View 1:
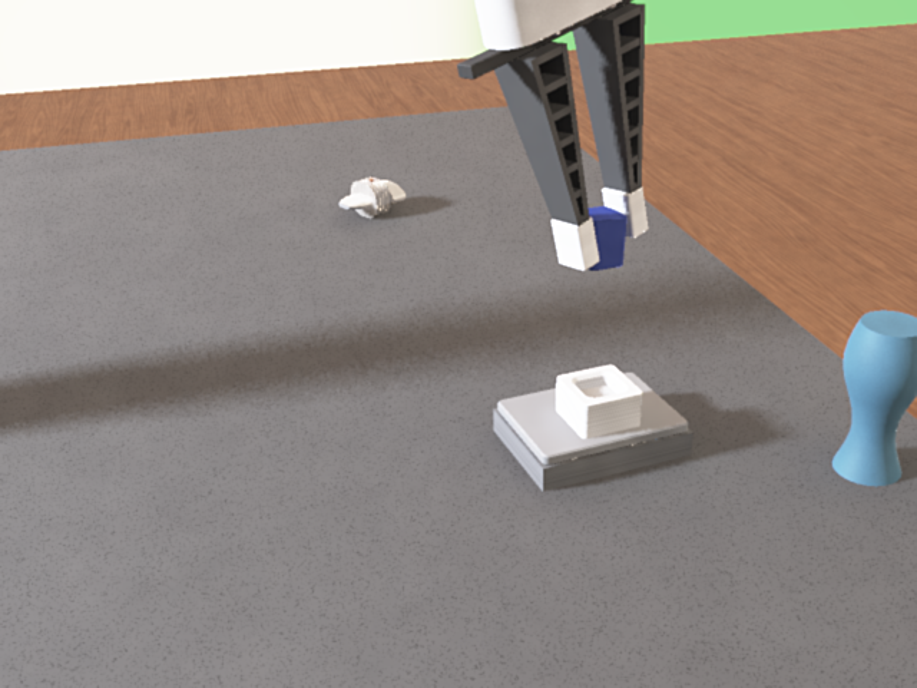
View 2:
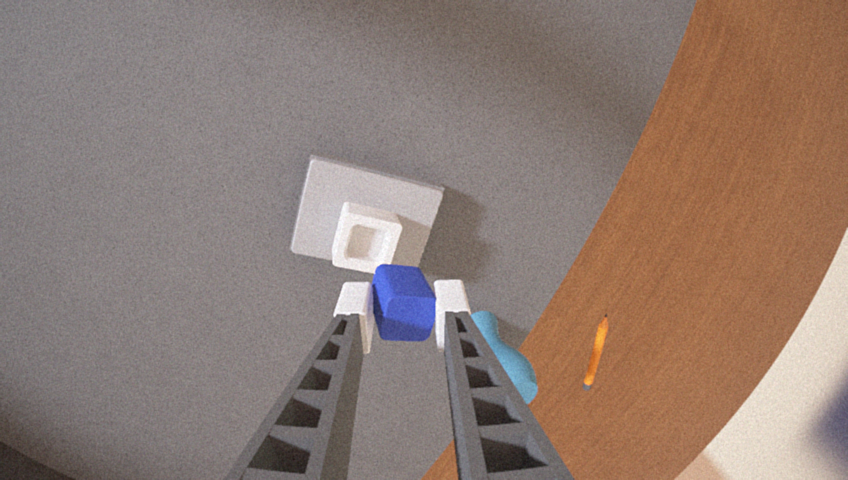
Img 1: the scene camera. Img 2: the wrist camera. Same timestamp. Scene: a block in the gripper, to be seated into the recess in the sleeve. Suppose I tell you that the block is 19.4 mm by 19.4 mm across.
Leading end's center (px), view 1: [597, 262]
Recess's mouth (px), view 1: [599, 384]
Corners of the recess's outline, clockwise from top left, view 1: [571, 379], [607, 371], [627, 389], [590, 397]
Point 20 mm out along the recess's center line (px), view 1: [600, 348]
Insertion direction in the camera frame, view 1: [0.02, 0.89, 0.46]
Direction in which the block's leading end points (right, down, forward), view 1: [-0.01, 0.90, 0.43]
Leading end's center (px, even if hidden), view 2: [394, 285]
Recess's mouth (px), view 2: [367, 245]
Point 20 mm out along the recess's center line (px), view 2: [370, 262]
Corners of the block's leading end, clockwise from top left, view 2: [377, 263], [421, 267], [411, 305], [369, 302]
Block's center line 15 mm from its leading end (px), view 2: [403, 305]
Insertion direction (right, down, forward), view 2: [-0.23, -0.41, 0.88]
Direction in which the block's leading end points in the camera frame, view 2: [-0.27, -0.40, 0.88]
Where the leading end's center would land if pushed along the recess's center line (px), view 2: [377, 228]
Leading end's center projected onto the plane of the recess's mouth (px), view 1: [593, 373]
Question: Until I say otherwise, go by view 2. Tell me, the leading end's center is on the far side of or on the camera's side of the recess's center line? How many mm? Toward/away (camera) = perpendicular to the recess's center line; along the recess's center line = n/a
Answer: 8.8 mm to the camera's side
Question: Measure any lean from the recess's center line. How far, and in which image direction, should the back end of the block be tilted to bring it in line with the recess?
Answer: 3° to the left
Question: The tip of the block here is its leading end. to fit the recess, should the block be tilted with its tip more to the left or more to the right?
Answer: right
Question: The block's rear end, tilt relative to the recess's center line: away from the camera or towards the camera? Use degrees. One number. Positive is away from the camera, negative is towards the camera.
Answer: 0
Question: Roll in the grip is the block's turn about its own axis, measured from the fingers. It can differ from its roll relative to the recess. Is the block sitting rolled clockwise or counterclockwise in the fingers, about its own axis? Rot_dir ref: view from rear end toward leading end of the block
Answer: Clockwise
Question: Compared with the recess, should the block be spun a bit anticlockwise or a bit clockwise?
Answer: clockwise
